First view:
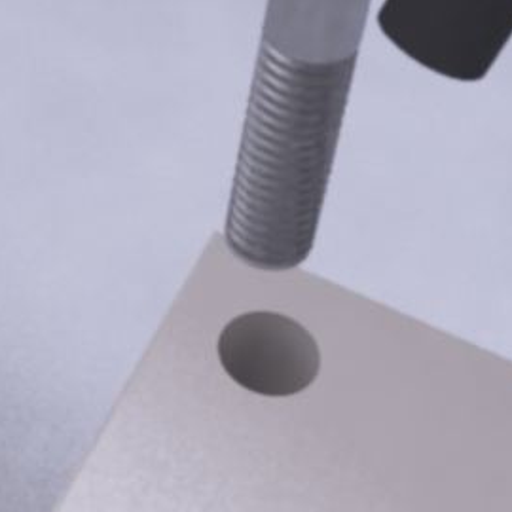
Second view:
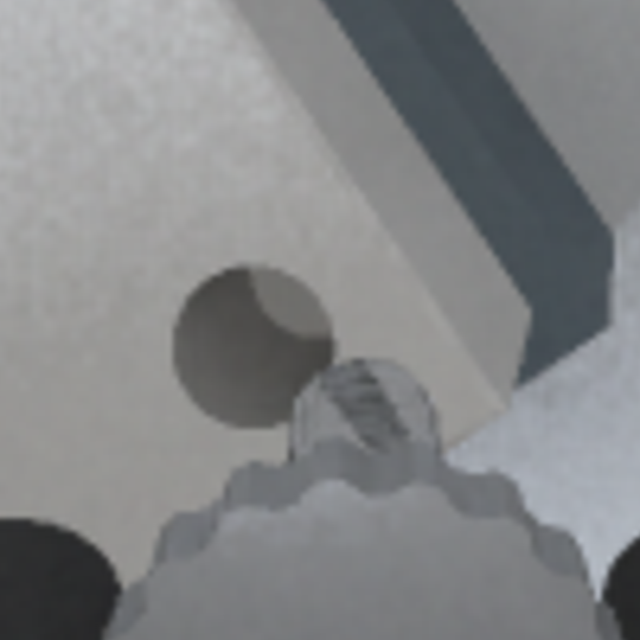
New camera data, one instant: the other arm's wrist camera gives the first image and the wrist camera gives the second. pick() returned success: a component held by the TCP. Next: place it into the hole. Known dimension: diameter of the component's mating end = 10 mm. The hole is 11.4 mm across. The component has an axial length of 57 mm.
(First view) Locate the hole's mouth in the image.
(269, 353)
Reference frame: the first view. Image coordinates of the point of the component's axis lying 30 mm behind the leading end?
(313, 25)
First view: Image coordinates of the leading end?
(267, 240)
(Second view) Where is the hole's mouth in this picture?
(253, 347)
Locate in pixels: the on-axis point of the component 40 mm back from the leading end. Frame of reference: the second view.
(363, 631)
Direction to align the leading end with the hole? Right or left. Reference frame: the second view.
Left
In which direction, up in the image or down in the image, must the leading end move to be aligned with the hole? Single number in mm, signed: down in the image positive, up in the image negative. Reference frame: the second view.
-4
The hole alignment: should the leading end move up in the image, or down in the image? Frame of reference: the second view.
Up
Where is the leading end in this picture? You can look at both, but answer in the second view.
(365, 429)
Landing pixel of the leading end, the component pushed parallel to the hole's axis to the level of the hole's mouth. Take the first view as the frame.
(254, 284)
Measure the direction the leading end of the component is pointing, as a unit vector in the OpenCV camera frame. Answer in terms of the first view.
[-0.04, 0.72, 0.70]
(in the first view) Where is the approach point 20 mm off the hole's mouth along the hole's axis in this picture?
(307, 239)
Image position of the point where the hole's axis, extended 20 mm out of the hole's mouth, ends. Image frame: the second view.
(201, 410)
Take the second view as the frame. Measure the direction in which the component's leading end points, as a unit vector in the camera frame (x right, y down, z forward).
[-0.04, 0.00, 1.00]
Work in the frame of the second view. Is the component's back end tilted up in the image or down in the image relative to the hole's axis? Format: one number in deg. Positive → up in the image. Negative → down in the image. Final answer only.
-1
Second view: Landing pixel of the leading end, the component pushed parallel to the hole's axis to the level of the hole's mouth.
(377, 404)
